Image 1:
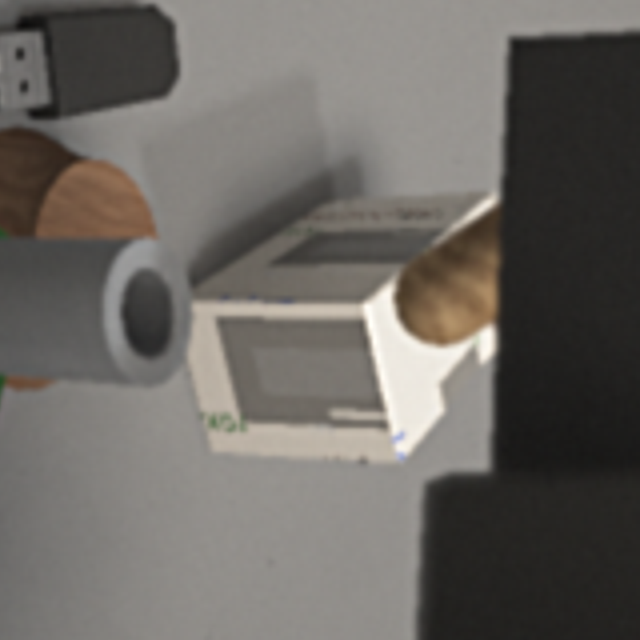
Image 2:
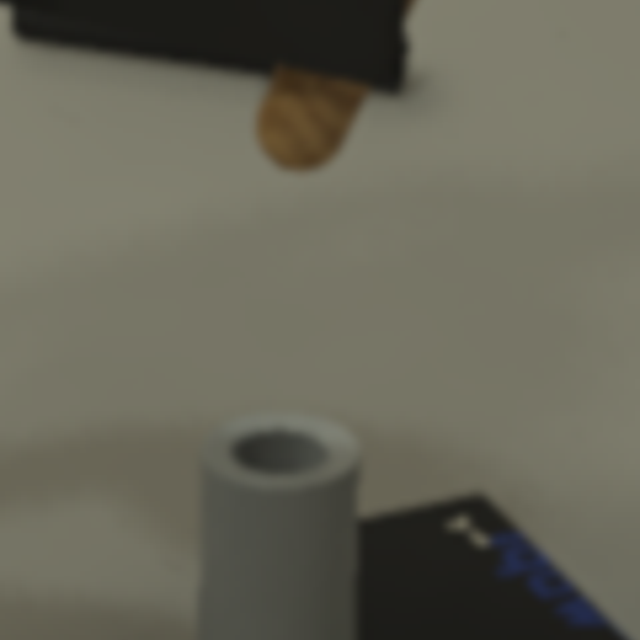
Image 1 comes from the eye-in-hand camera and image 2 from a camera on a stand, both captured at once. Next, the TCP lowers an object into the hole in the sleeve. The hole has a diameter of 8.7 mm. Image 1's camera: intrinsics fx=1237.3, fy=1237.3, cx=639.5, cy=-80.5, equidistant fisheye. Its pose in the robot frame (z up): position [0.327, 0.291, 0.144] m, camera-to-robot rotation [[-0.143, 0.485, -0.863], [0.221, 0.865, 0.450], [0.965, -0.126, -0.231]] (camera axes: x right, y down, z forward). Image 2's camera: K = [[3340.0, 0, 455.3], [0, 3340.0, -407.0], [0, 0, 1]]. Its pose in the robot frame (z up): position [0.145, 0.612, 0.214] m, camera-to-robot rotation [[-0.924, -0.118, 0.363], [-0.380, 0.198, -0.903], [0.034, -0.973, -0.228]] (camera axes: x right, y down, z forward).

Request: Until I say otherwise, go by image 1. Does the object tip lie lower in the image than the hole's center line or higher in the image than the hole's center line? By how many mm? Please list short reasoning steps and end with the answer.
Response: Tip at (405, 322), hole at (150, 313)
Gap along the axis ≈ 27.4 mm
Pushed straight in, it lands at (149, 319)
Its miss has a component of 6.0 px toward the bottom of the picture
Scale that way ≈ 10.4 px/mm
Offset = 6.0 / 10.4 = 0.6 mm
So: lower, 0.6 mm
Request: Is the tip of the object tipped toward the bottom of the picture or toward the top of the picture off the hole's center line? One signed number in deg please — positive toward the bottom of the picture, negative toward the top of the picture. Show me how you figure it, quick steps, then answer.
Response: Tip at (405, 322)
10 mm back along its center line: (495, 263)
If it were straight, that would be at (515, 320)
The difference has a component of 57.8 px toward the top of the picture
At about 11.96 px/mm, that's 57.8 / 11.96 = 4.8 mm
Its back end leans asin(4.8 / 10) = 29° that way, so its tip points toward the bottom of the picture
So: 29
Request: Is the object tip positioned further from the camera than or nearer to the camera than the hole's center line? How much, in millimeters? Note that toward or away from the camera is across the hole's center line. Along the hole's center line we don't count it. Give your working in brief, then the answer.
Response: Image 1: tip at (405, 322), hole at (150, 313)
Image 2: tip at (280, 166), hole at (280, 449)
Let g be the gap along the axis, d the offset away from image 1's camera, and s the offset downward in image 1
s ≈ 0.6 mm
In image 1 it looks 21.7 mm out along the axis: 0.8 g + 0.61 d = 21.7
In image 2 it looks 24.3 mm out along the axis: 0.89 g - 0.44 d - 0.15 s = 24.3
Solving: g = 27.3 mm, d = -0.2 mm
So: nearer, 0.2 mm
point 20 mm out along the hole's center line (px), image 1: (331, 316)
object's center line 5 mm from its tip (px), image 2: (306, 115)
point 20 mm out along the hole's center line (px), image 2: (285, 243)
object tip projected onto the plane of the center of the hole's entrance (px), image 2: (273, 449)
